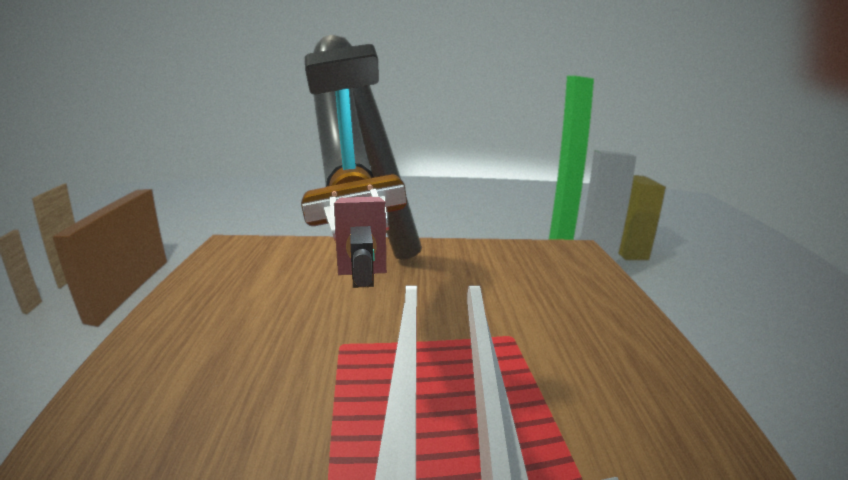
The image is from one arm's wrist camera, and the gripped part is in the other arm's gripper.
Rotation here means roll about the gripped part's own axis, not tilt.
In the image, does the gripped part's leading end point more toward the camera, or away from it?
Toward
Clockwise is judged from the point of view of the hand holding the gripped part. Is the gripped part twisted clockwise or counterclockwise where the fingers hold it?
Counterclockwise
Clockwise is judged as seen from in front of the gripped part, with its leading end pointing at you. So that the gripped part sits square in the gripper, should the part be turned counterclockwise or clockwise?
Counterclockwise
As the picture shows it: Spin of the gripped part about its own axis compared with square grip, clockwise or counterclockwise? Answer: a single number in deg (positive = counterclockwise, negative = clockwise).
-8
